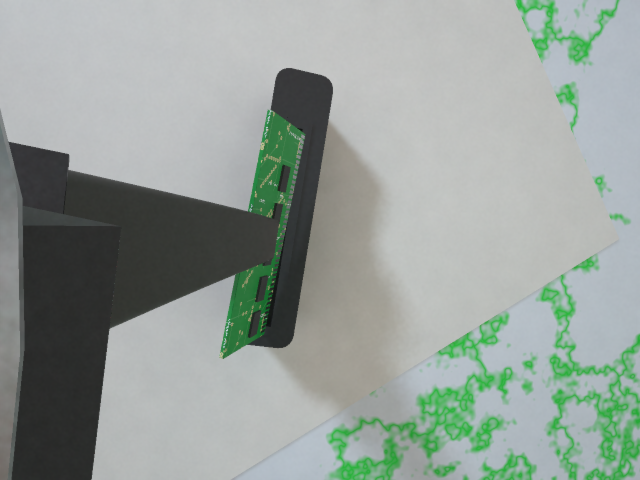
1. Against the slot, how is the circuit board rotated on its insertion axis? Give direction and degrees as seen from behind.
Clockwise 3°
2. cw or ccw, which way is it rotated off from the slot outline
cw
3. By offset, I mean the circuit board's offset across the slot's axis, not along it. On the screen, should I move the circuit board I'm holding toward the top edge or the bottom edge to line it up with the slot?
top
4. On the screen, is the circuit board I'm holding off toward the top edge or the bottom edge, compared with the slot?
bottom
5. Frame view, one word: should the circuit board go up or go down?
up
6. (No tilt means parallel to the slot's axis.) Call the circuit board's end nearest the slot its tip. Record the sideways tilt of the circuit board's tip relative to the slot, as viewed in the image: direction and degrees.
Right, 26°
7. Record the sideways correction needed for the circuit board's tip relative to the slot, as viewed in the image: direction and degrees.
Left, 26°
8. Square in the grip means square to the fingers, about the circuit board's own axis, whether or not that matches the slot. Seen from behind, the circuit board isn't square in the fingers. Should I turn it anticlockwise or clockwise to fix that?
anticlockwise
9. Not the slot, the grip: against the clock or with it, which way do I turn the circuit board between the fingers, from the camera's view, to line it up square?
against
